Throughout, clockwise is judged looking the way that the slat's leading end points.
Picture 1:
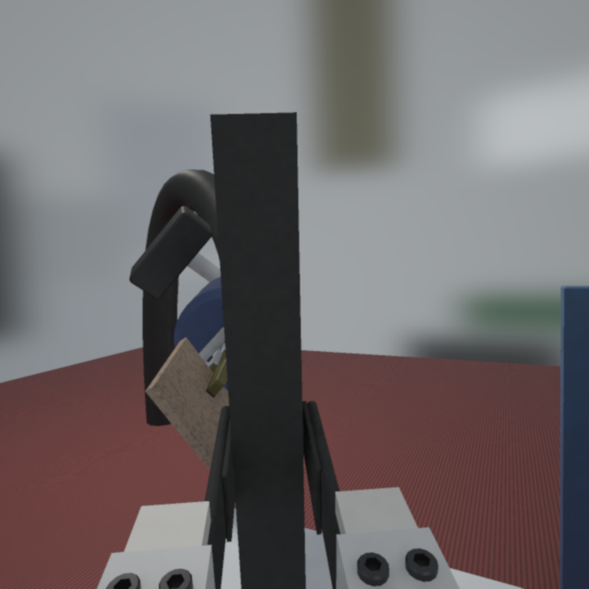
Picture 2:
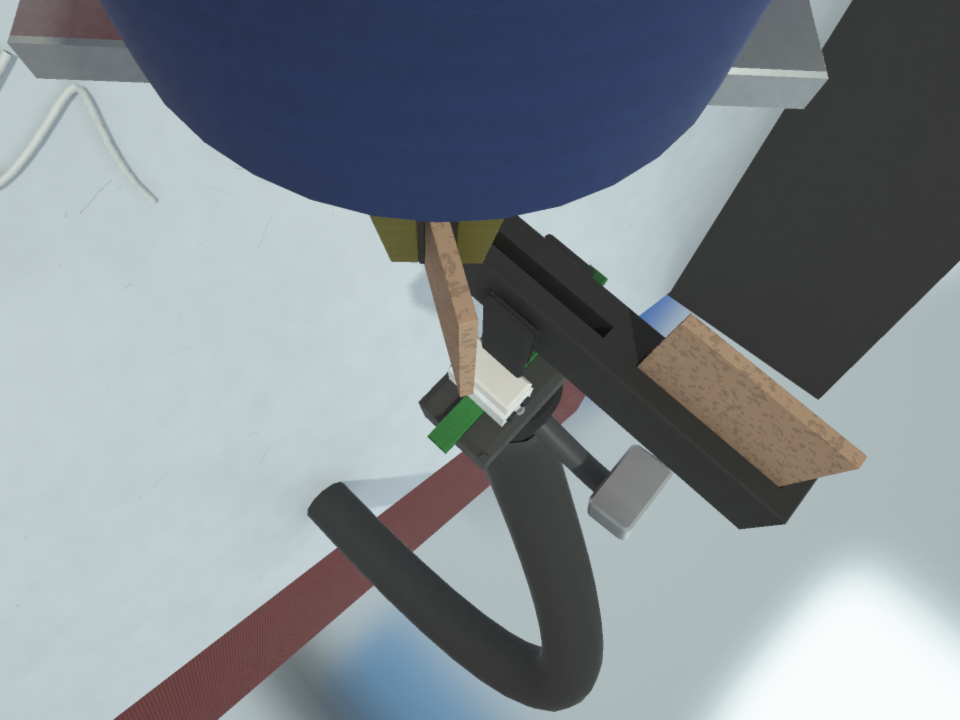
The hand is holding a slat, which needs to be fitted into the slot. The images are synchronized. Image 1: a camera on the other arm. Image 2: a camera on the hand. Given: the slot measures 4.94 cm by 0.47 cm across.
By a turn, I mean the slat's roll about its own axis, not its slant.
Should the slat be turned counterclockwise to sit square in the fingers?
No
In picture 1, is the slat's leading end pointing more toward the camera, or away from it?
Toward
